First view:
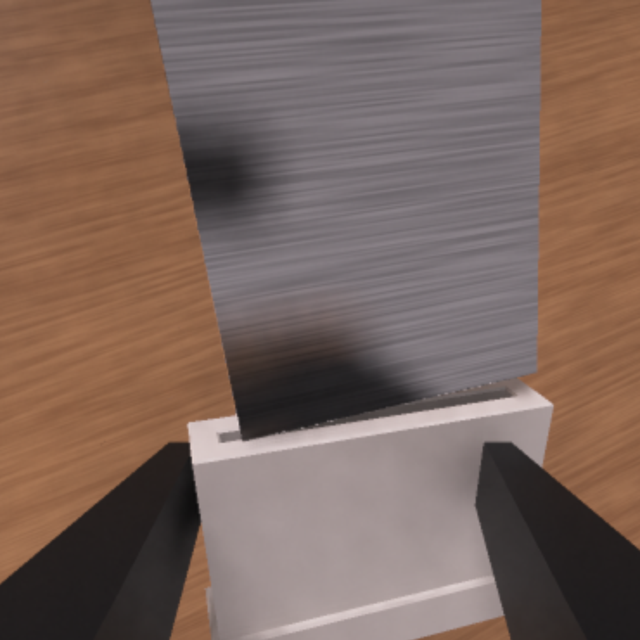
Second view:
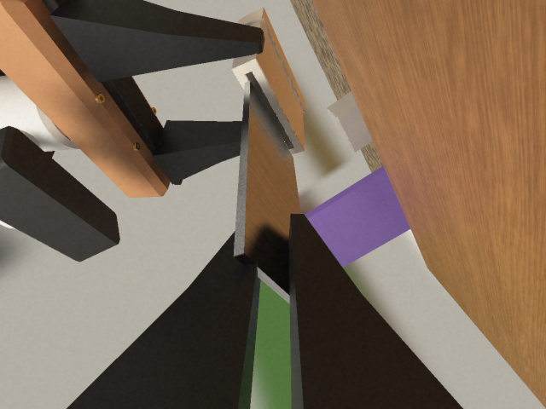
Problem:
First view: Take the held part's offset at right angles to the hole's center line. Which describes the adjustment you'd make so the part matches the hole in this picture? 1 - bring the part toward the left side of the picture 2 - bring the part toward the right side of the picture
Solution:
1
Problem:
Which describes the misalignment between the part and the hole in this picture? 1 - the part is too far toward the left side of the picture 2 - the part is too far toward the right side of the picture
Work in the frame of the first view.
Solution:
2
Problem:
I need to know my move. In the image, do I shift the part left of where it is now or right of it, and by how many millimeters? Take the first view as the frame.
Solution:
Left of it, 3.5 mm
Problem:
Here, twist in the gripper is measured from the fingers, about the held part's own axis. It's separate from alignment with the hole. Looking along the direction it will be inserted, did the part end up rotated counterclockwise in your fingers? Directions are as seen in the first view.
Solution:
Yes
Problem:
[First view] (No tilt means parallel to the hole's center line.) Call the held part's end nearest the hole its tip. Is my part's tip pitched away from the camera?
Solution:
No.
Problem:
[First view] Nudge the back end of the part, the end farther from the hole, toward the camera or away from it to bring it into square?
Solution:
Toward the camera
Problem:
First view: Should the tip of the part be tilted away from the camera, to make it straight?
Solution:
Yes
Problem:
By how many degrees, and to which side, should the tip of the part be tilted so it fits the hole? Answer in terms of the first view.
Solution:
7° to the left
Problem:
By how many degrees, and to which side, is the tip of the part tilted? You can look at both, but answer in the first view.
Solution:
7° to the right
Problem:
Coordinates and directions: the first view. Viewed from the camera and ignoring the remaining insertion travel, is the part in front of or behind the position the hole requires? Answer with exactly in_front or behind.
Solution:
in_front
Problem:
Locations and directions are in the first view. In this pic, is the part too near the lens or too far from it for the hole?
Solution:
Too near
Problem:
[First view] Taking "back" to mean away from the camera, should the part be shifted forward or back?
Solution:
back
